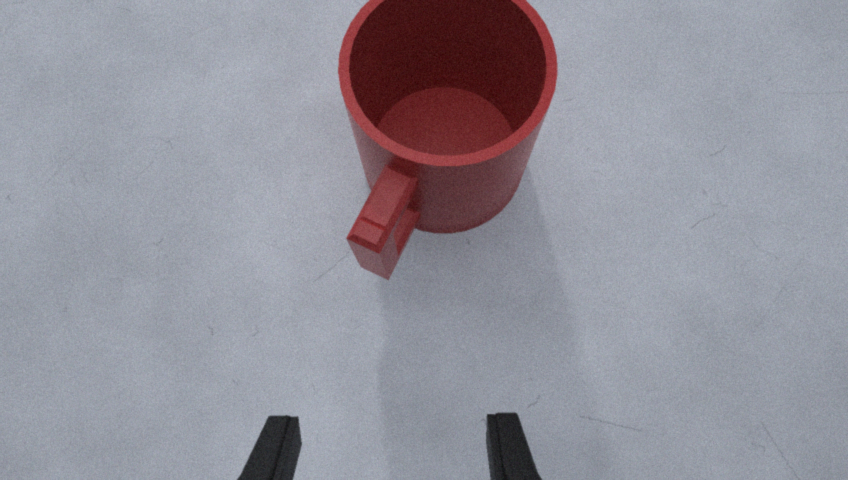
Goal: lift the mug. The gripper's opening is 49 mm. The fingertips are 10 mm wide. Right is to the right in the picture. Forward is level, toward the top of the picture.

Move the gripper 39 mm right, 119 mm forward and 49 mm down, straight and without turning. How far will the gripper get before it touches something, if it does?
About 58 mm
